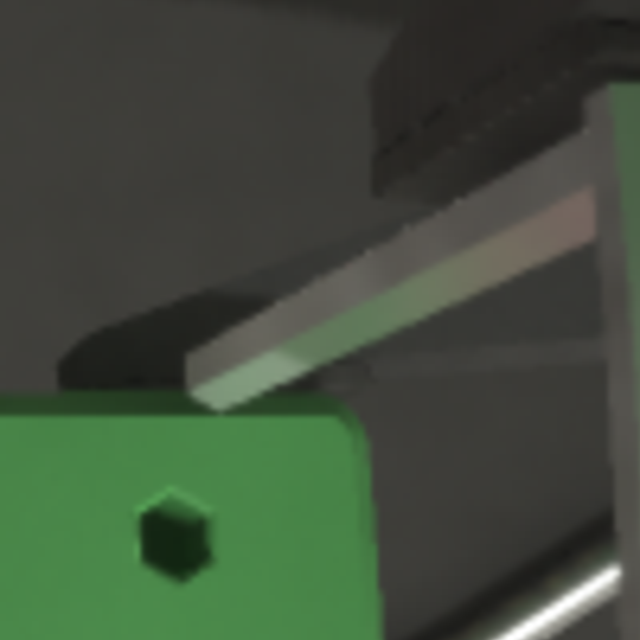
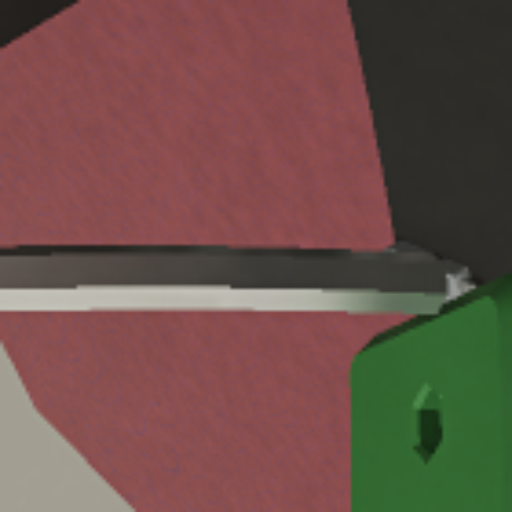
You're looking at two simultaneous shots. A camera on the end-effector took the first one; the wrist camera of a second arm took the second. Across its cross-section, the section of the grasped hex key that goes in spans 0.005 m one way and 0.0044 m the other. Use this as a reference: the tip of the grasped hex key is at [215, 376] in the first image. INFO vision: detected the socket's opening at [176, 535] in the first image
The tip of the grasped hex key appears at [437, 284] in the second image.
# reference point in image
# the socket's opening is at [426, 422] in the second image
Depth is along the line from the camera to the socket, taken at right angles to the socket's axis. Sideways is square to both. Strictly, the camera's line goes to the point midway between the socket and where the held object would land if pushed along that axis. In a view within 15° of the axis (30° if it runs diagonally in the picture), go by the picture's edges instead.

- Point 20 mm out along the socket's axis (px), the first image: [272, 489]
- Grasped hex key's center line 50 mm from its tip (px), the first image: [532, 212]
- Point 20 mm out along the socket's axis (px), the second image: [192, 411]
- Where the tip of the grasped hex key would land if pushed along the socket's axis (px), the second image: [440, 284]
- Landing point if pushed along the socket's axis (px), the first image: [214, 376]

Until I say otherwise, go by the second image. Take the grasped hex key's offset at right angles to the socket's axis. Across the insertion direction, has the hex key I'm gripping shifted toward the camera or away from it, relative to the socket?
It has shifted toward the camera.

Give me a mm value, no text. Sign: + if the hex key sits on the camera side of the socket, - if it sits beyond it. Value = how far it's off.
2

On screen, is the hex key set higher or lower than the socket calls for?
higher

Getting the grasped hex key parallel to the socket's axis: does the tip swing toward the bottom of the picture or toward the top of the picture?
Down

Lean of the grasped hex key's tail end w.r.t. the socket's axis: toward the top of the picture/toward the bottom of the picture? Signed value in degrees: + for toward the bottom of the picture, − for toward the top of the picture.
3
